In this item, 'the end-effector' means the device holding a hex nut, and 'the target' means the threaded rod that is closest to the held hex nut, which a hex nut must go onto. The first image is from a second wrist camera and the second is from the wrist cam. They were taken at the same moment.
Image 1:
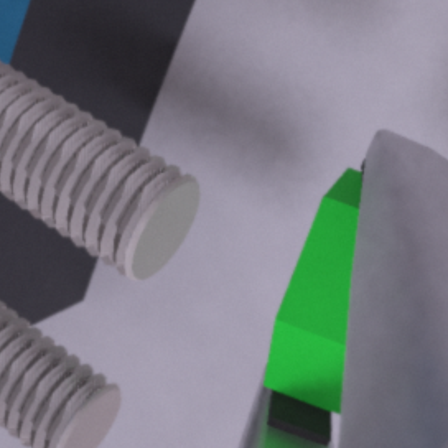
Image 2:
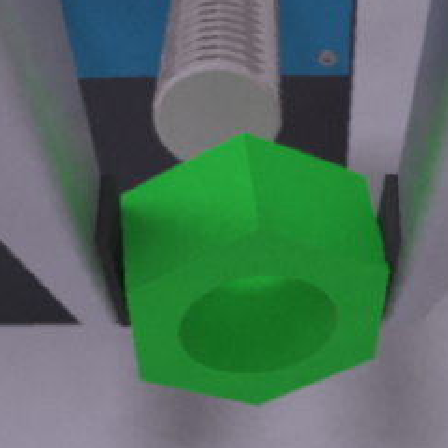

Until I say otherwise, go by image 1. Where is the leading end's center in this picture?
(305,274)
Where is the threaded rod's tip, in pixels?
(166,231)
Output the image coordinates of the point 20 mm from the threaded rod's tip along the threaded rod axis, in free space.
(252,284)
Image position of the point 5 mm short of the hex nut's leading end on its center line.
(330,283)
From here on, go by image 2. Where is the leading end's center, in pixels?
(244,230)
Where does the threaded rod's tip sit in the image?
(216,120)
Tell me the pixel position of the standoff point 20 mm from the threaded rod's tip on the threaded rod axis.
(212,183)
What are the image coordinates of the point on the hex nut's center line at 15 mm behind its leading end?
(254,300)
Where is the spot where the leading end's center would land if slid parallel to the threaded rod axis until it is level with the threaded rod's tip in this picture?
(246,139)
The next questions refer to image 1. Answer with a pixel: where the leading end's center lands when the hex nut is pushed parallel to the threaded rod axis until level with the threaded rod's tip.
(187,203)
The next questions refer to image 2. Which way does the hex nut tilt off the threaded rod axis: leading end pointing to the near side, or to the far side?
Near side
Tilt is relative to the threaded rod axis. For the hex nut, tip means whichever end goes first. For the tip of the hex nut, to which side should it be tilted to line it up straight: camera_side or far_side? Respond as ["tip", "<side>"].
["tip", "far_side"]
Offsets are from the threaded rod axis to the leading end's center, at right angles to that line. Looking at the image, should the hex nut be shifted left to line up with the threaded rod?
Yes
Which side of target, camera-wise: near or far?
Far.
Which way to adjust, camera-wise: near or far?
Near.
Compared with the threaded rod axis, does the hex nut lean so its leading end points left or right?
Left
